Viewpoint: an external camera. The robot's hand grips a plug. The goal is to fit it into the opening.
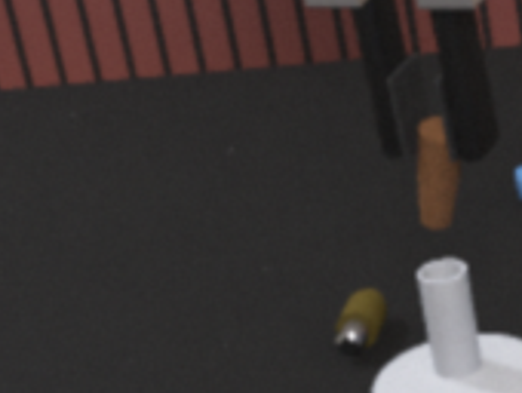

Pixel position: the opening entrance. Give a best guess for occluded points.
(442, 271)
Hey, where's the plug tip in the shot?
(436, 219)
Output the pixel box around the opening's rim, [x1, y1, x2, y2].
[421, 261, 462, 281]
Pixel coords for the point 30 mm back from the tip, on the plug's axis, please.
(440, 150)
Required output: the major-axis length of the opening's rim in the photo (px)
42 px
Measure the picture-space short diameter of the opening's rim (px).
18 px
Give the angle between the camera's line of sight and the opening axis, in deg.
64°
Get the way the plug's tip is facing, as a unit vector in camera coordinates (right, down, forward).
[-0.10, 0.82, 0.56]
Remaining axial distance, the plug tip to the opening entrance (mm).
19 mm
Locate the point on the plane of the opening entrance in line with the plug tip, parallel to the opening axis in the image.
(444, 268)
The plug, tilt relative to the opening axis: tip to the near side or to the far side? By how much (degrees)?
far side, 13°
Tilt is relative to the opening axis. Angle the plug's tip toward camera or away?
toward
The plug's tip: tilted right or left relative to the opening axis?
left
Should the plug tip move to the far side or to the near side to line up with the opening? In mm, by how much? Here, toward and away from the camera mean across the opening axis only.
Can't tell exactly from this view: probably between 10 mm to the near side and 1 mm to the far side. A closer look or another angle would help.
